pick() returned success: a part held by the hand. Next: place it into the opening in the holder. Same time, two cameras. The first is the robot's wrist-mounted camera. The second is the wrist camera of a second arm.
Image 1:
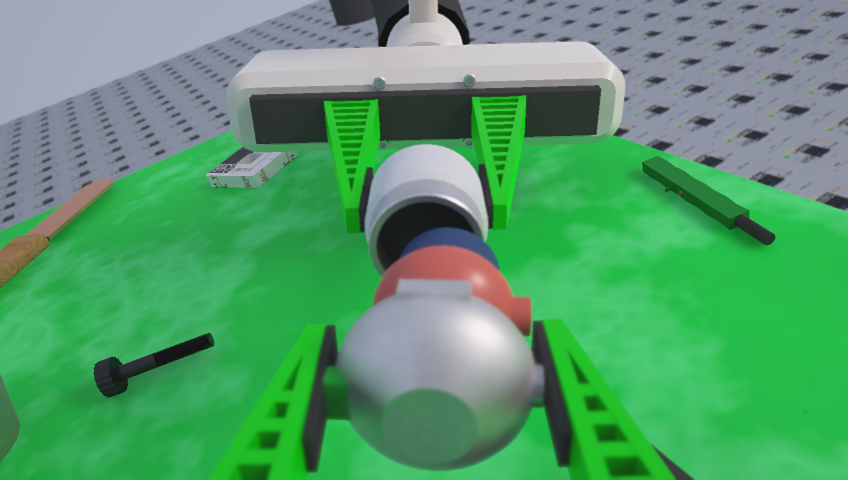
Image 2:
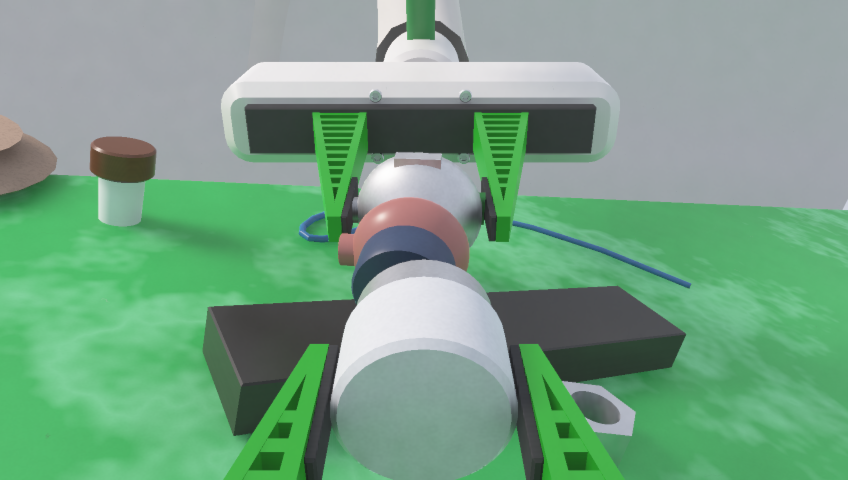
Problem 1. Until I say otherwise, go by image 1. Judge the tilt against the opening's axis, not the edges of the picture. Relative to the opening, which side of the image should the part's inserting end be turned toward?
Left

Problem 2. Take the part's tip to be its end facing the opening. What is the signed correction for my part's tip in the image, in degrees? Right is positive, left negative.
-5°

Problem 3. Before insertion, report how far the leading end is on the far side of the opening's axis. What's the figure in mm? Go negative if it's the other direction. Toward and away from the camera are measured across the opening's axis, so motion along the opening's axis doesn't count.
0.4

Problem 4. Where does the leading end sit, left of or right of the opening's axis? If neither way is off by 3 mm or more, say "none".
Right

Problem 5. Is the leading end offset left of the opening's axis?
No

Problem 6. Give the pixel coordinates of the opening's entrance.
(426, 247)

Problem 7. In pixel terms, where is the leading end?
(448, 271)

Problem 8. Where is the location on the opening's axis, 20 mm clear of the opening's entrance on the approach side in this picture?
(427, 292)

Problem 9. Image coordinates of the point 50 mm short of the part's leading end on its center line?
(429, 422)

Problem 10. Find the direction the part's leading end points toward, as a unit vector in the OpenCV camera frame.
[0.09, -0.43, 0.90]

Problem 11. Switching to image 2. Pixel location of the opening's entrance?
(424, 319)

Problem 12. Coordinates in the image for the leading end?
(401, 293)

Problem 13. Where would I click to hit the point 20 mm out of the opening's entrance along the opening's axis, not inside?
(424, 271)

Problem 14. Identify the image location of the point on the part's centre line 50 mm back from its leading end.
(422, 196)

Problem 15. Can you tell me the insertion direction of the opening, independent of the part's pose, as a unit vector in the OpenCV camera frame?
[0.00, 0.45, -0.89]

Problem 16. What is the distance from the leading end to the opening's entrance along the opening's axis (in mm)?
11.0 mm

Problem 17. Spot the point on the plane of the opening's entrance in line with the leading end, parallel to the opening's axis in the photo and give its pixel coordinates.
(400, 320)

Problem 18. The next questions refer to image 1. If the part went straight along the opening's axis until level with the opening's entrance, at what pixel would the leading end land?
(447, 248)
